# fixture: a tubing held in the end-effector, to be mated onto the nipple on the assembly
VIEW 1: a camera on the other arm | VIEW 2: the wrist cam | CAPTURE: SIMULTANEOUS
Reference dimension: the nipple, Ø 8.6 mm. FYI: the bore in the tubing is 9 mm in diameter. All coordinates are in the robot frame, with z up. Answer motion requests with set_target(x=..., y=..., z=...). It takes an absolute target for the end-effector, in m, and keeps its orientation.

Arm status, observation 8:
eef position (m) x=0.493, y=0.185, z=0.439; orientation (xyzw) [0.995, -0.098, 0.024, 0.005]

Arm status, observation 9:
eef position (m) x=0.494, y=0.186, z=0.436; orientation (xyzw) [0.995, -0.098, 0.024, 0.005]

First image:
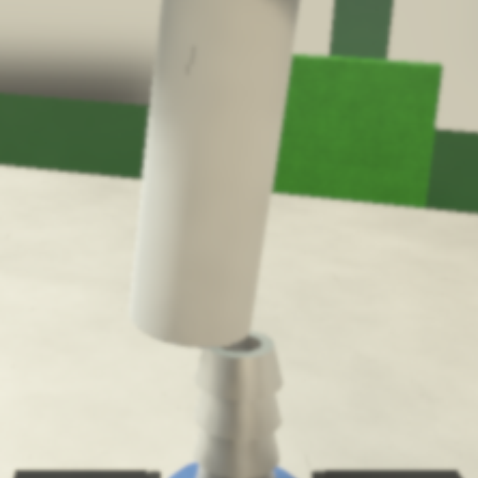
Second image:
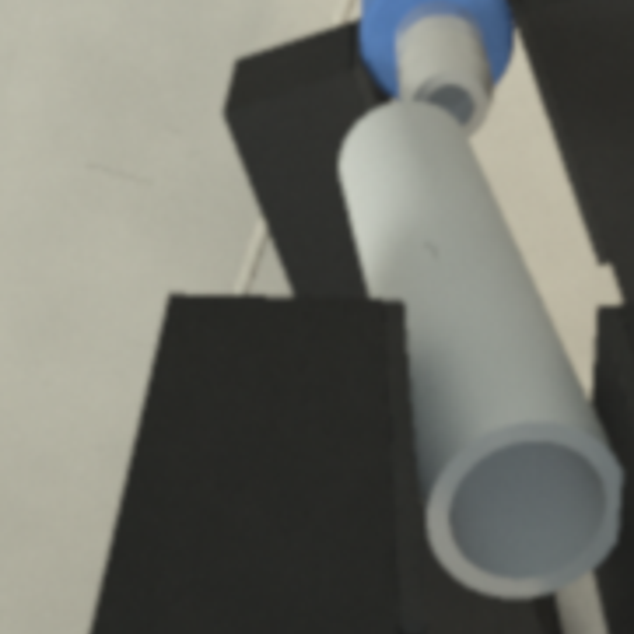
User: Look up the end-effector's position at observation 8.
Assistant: x=0.493, y=0.185, z=0.439

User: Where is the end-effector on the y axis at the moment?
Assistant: 0.186

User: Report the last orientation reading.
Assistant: [0.995, -0.098, 0.024, 0.005]
